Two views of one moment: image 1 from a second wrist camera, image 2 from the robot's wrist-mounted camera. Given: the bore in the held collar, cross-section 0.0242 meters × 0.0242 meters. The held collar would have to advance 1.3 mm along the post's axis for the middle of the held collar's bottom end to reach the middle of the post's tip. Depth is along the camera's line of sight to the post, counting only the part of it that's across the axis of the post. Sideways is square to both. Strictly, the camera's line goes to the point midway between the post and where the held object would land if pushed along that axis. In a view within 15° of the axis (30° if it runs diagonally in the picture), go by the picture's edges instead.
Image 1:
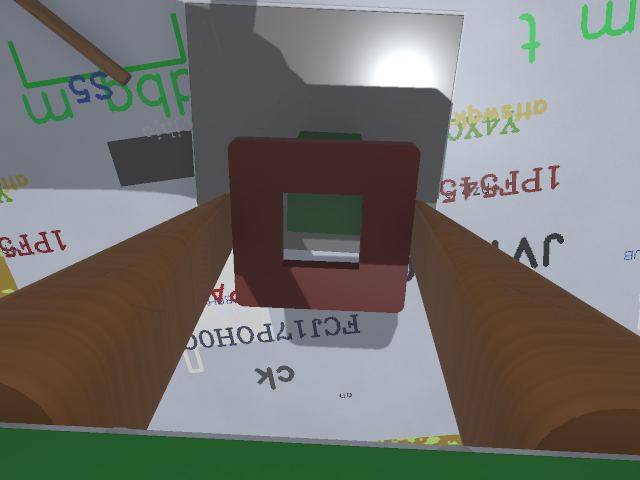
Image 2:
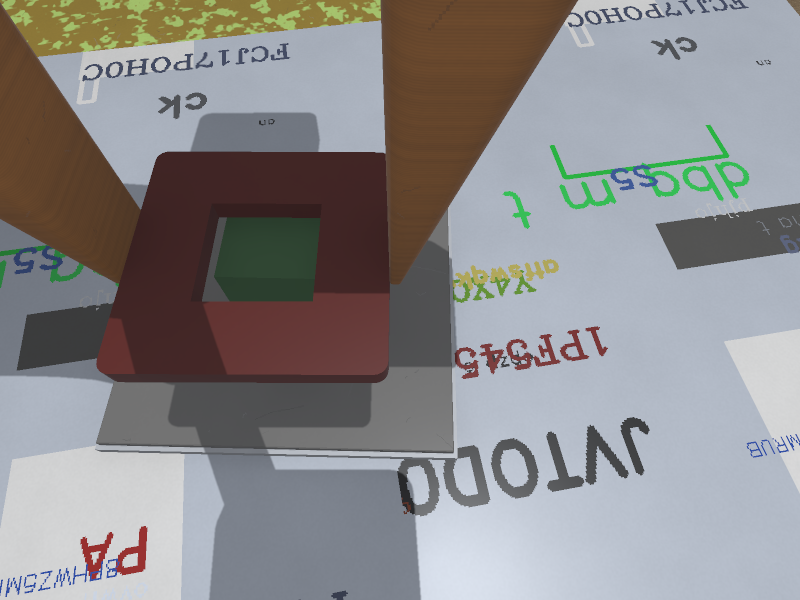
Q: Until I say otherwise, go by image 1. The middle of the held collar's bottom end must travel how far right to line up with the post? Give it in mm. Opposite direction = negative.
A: 0.1

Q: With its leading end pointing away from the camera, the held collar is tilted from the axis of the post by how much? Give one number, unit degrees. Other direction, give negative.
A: 0

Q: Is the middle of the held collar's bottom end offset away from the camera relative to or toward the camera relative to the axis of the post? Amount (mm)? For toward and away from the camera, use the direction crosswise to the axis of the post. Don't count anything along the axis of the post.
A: Away, 8.6 mm

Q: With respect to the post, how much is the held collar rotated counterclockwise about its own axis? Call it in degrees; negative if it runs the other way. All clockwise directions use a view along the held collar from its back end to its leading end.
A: 1

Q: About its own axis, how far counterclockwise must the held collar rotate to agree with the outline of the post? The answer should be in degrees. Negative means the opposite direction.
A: -1
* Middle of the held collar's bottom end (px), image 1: (321, 226)
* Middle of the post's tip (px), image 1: (325, 198)
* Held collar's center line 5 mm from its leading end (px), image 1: (321, 232)
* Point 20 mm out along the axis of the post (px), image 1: (322, 222)
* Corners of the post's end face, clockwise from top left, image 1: (288, 159), (366, 163), (360, 235), (286, 231)
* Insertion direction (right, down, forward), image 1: [0.04, -0.40, 0.92]
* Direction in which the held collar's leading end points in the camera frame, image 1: [0.04, -0.40, 0.92]
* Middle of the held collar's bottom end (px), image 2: (265, 262)
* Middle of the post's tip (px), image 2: (274, 233)
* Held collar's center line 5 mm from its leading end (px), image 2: (259, 250)
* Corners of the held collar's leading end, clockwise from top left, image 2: (167, 166), (391, 167), (388, 383), (106, 382)
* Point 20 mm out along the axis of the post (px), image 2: (252, 173)
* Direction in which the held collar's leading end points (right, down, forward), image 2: [0.00, 0.46, 0.89]
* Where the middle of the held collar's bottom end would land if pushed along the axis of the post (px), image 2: (266, 265)
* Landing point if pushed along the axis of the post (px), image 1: (322, 224)
